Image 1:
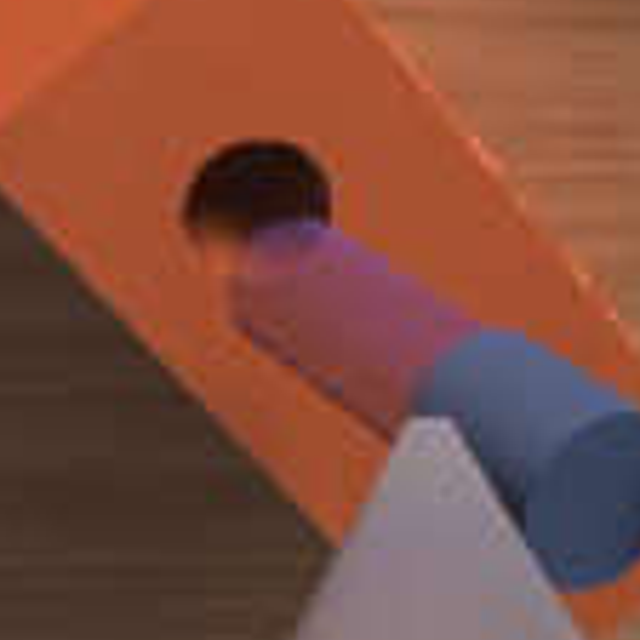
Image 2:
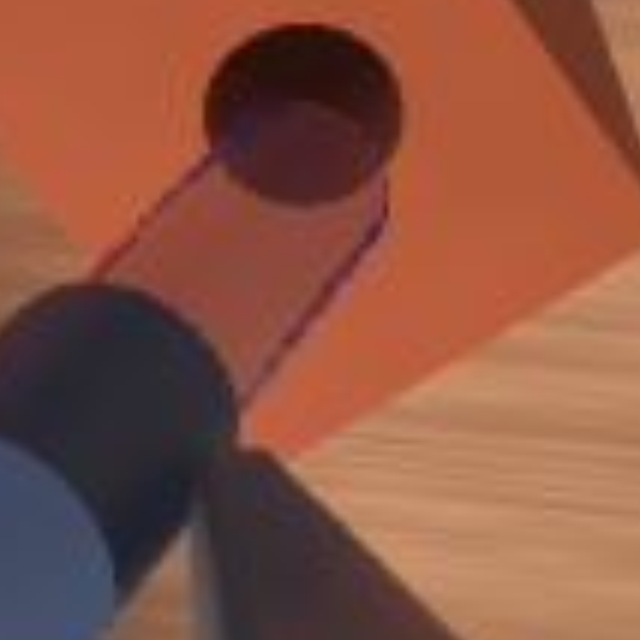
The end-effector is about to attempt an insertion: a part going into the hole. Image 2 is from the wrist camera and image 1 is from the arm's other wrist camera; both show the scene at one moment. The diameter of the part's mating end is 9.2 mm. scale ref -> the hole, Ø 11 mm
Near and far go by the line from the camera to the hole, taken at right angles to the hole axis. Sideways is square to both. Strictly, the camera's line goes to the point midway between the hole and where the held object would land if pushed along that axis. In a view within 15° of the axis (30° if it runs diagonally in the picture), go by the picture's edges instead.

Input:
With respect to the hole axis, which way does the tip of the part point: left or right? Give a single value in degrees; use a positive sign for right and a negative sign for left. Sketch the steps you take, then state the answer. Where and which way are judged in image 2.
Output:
Tip at (308, 178)
30 mm back along its center line: (56, 469)
If it were straight, that would be at (313, 507)
The difference has a component of 259.0 px left
At about 25.85 px/mm, that's 259.0 / 25.85 = 10.0 mm
Its back end leans asin(10.0 / 30) = 19° that way, so its tip points right
Final answer: 19

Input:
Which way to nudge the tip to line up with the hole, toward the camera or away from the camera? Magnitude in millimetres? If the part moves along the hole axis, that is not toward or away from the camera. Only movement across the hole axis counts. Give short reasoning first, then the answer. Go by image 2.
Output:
Image 2: tip at (308, 178), hole at (303, 116)
Image 1: tip at (281, 278), hole at (258, 209)
Let g be the gap along the axis, d the offset away from image 2's camera, and s the offset to the right in image 2
s ≈ 0.2 mm
In image 2 it looks 3.2 mm out along the axis: 0.4 g + 0.92 d = 3.2
In image 1 it looks 5.0 mm out along the axis: 0.39 g - 0.88 d - 0.28 s = 5.0
Solving: g = 10.5 mm, d = -1.1 mm
Final answer: Away, 1.1 mm

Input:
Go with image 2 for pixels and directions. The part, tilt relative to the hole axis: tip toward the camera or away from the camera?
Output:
Away
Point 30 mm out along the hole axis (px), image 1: (337, 385)
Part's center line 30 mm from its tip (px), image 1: (533, 453)
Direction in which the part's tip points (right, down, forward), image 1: [-0.42, -0.32, 0.85]
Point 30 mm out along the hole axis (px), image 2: (308, 394)
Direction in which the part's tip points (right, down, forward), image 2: [0.42, -0.37, 0.83]
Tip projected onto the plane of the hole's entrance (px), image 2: (306, 97)
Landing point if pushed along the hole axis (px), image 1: (257, 223)
